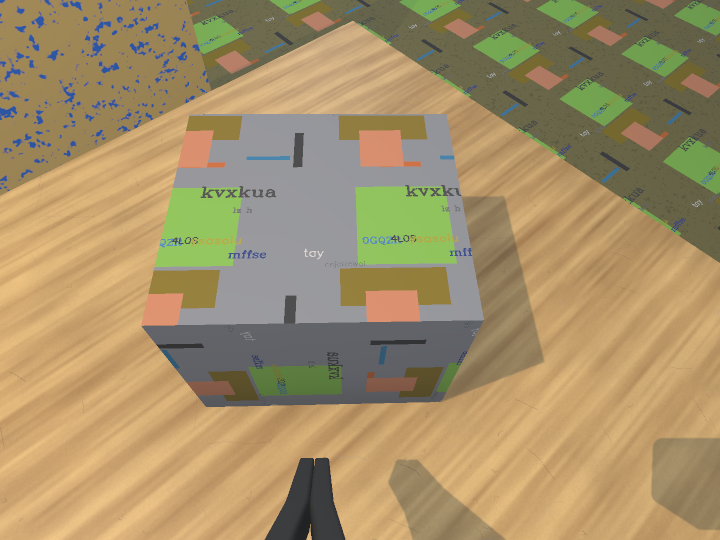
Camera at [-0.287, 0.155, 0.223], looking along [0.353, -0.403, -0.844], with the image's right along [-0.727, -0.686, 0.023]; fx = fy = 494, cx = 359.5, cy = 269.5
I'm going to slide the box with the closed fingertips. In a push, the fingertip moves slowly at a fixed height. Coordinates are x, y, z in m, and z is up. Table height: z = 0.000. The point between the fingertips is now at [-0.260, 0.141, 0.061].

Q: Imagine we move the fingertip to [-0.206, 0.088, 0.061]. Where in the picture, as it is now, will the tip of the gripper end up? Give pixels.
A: [318, 267]

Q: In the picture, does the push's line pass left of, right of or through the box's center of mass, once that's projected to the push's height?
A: Through it

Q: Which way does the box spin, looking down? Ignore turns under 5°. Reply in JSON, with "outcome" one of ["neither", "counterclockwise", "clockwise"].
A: {"outcome": "neither"}

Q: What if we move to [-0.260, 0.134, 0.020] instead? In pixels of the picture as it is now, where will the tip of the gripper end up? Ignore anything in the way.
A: [333, 479]
